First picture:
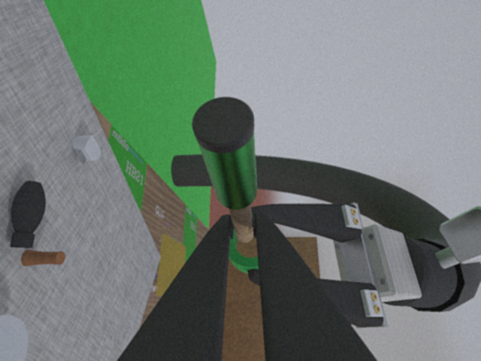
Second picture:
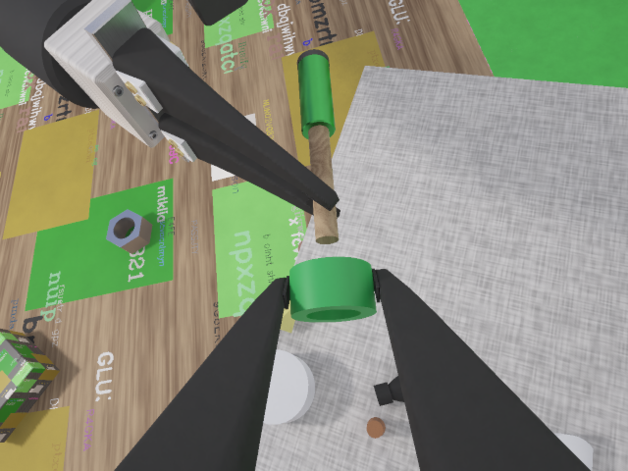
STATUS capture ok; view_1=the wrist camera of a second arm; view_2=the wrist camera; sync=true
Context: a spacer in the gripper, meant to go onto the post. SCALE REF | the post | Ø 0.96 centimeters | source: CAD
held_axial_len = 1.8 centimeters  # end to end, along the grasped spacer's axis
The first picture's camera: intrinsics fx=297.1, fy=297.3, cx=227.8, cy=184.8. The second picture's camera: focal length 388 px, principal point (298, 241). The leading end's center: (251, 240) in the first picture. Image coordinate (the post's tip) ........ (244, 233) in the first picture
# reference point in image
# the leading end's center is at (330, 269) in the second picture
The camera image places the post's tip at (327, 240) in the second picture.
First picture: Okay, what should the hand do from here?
It's lined up and straight, so guide it straight on.
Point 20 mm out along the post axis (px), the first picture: (246, 244)
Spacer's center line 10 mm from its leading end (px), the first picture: (251, 244)
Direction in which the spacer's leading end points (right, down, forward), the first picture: [-0.11, -0.45, -0.89]
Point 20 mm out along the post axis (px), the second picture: (330, 287)
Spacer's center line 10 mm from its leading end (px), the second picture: (331, 295)
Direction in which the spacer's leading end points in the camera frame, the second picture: [-0.04, -0.93, 0.37]
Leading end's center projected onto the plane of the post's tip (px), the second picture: (327, 237)
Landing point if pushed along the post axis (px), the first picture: (250, 232)
